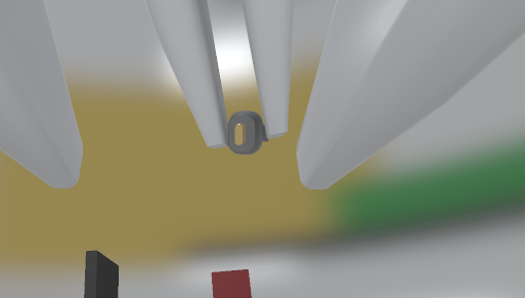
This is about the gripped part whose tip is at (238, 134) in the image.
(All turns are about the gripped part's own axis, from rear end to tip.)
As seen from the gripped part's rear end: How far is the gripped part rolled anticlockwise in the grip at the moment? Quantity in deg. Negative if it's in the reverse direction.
+11
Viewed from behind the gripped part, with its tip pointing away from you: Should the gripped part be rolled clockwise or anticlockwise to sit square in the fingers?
clockwise
